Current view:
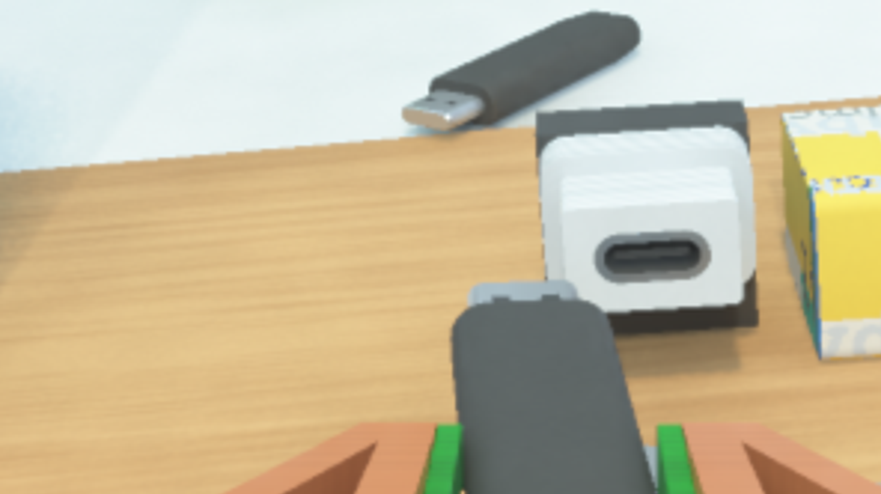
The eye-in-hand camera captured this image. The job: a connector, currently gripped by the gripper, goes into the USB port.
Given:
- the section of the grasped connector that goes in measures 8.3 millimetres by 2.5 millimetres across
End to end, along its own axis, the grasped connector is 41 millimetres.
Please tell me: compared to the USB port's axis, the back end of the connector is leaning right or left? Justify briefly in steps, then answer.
Tip at (522, 295)
20 mm back along its center line: (545, 421)
If it were straight, that would be at (517, 424)
The difference has a component of 28.6 px right
At about 15.38 px/mm, that's 28.6 / 15.38 = 1.9 mm
Its back end leans asin(1.9 / 20) = 5° that way, so its tip points left
Answer: right
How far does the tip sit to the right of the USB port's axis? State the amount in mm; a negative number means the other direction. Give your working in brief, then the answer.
Tip at (522, 295), USB port at (652, 256)
Gap along the axis ≈ 28.6 mm
Pushed straight in, it lands at (528, 160)
Its miss has a component of 120.0 px left
Scale that way ≈ 11.26 px/mm
Offset = 120.0 / 11.26 = 10.7 mm
Answer: -10.7
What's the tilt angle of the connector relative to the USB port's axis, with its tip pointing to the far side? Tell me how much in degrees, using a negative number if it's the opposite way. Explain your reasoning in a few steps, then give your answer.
If it were straight, the connector would be seen about 24° from end-on
It's seen about 24° from end-on
Its back end leans 24 - 24 = 0°
Answer: 0
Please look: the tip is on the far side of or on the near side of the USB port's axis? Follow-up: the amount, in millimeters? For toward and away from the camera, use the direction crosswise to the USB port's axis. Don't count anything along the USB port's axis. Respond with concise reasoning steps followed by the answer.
Tip at (522, 295), USB port at (652, 256)
Gap along the axis ≈ 28.6 mm
Pushed straight in, it lands at (528, 160)
Its miss has a component of 101.2 px to the near side
Scale that way ≈ 10.62 px/mm
Offset = 101.2 / 10.62 = 9.5 mm
Answer: 9.5 mm to the near side
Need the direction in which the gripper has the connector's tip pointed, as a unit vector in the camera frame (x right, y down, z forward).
[-0.09, -0.19, 0.98]
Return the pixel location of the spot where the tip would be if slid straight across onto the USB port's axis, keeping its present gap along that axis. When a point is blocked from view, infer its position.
(669, 408)
